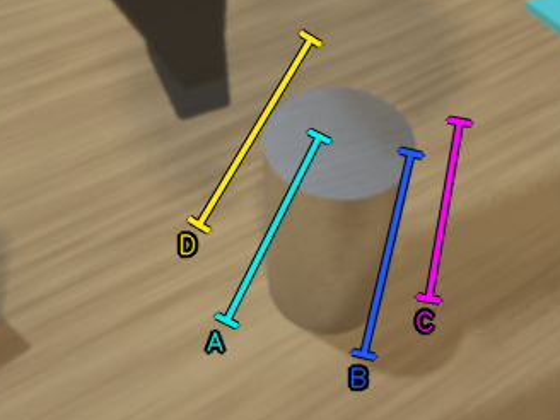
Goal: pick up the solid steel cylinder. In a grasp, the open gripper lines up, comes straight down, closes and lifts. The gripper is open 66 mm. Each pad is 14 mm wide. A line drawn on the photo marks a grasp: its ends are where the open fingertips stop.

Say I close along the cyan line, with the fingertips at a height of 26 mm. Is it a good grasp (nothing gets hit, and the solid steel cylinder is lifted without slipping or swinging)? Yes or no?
Yes
